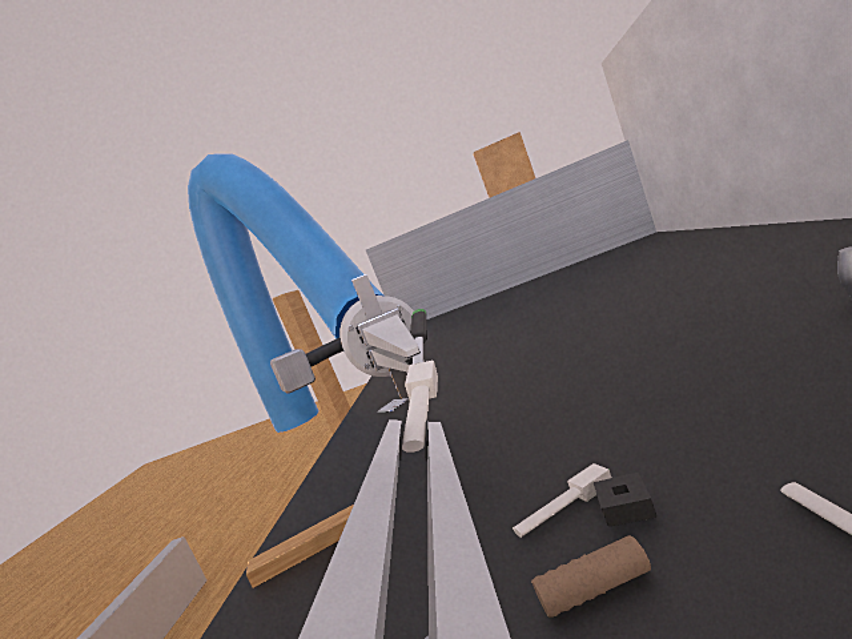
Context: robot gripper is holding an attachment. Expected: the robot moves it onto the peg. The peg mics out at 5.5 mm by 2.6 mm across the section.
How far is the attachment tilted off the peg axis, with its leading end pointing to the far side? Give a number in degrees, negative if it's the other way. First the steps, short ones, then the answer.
If it were straight, the attachment would be seen about 20° from end-on
It's seen about 24° from end-on
Its back end leans 24 - 20 = 4° to the far side, so its leading end points to the near side
Answer: -4
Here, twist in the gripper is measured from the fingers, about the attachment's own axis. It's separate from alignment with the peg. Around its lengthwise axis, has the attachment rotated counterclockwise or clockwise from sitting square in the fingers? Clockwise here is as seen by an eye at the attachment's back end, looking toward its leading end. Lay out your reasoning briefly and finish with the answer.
Across its leading end, its midline runs from (411, 373) to (436, 368)
Square in the fingers, that would run from (410, 370) to (436, 372)
So it's rolled about 17° counterclockwise
Answer: counterclockwise
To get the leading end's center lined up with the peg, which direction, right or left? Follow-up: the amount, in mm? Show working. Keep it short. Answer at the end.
Leading end at (423, 371), peg at (417, 365)
Gap along the axis ≈ 12.1 mm
Pushed straight on, it lands at (423, 363)
Its miss has a component of 6.2 px right
Scale that way ≈ 1.94 px/mm
Offset = 6.2 / 1.94 = 3.2 mm
Answer: left, 3.2 mm
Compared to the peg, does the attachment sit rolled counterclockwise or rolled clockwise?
clockwise
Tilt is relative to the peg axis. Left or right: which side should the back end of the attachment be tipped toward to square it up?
Right
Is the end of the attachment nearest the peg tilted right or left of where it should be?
right
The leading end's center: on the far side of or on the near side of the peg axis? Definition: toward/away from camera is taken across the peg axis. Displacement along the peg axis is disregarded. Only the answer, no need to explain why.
near side
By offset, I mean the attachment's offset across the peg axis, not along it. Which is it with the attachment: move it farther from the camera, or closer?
Move it farther from the camera, 1.2 mm.
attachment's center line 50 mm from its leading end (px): (416, 423)
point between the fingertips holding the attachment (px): (414, 429)
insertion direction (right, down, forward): [0.02, -0.26, 0.96]
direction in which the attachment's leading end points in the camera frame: [0.08, -0.32, 0.95]
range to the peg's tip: 22.8 cm
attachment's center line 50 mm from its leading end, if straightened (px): (423, 417)
